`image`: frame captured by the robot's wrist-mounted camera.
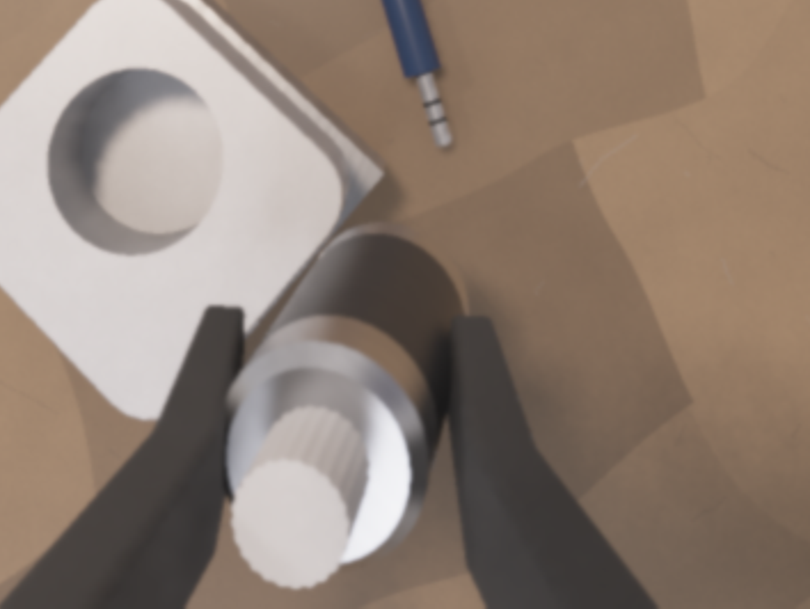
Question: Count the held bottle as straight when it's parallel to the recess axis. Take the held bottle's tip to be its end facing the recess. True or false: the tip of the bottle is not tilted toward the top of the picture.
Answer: False
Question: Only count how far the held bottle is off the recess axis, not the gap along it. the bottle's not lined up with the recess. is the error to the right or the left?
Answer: to the right
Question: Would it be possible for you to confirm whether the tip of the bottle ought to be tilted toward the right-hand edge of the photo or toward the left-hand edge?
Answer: It ought to be tilted toward the left-hand edge.
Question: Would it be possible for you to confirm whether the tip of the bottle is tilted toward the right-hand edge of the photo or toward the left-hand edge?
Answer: It is tilted toward the right-hand edge.
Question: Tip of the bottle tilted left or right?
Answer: Right
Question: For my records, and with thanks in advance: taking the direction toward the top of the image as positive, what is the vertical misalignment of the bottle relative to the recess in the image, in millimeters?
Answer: -20.0 mm
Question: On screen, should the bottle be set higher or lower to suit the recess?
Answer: higher
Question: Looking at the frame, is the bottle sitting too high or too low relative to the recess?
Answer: Too low
